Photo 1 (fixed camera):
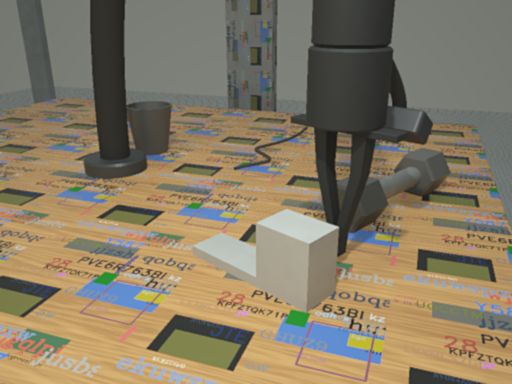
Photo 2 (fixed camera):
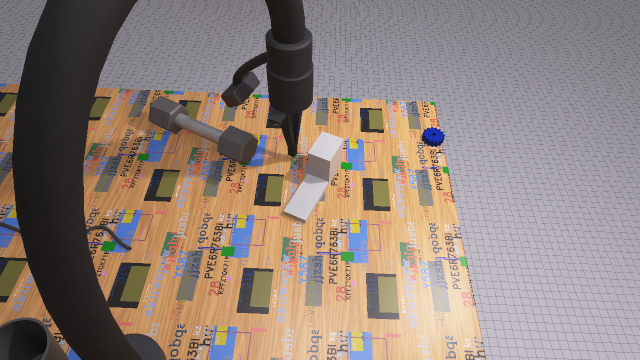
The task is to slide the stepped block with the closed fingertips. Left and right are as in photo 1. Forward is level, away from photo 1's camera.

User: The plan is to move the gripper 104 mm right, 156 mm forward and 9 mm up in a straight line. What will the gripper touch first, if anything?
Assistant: The dumbbell
